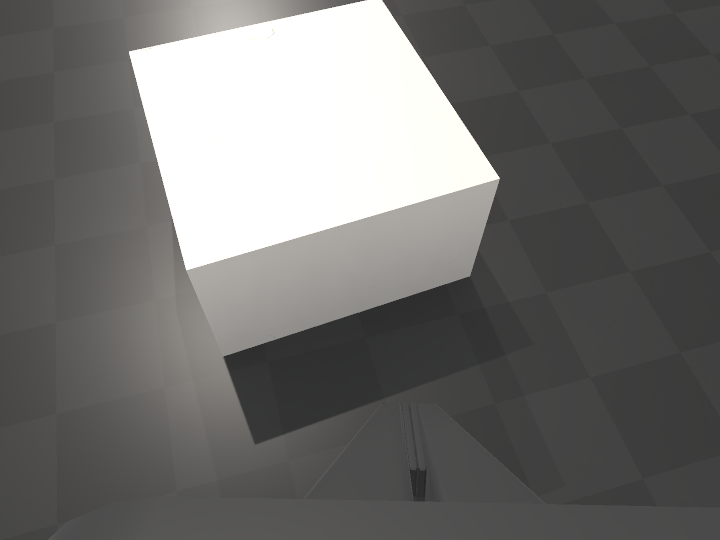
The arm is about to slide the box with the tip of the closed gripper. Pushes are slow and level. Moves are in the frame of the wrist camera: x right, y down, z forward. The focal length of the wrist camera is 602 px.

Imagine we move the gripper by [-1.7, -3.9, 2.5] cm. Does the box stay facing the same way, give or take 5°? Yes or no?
Yes
